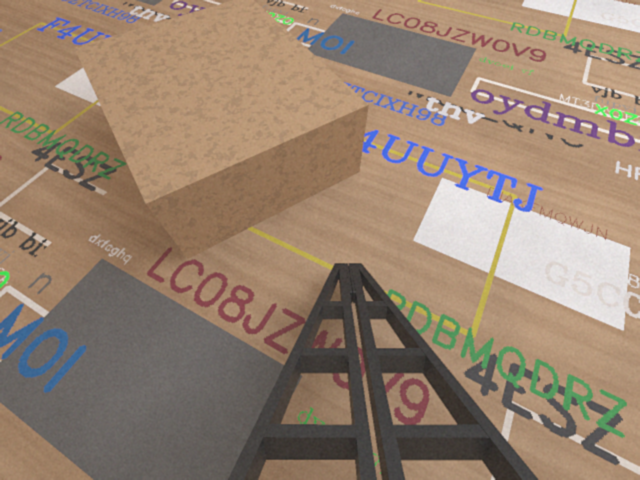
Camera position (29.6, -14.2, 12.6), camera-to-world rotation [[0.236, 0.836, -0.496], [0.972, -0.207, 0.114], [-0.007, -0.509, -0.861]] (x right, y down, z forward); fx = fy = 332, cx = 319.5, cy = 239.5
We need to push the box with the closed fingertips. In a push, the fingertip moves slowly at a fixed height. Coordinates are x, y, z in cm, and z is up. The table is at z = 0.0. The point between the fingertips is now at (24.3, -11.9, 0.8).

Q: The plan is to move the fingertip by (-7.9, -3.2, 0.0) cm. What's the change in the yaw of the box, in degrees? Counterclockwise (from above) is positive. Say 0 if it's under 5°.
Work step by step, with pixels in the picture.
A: The push goes from (347, 268) to (243, 143).
In the picture, it goes mostly up.
The center of mass is at (221, 112). Projected to the push's height, it's at (227, 130).
The push's line passes through the center of mass.
Pushing up, through the center of mass, slides it with almost no turn.
Answer: 0

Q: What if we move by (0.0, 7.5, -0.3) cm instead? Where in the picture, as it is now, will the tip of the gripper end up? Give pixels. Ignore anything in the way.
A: (517, 233)

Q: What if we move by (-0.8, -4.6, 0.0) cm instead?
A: (228, 277)

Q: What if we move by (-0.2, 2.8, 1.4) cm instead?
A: (421, 230)

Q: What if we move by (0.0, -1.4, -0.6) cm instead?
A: (312, 282)
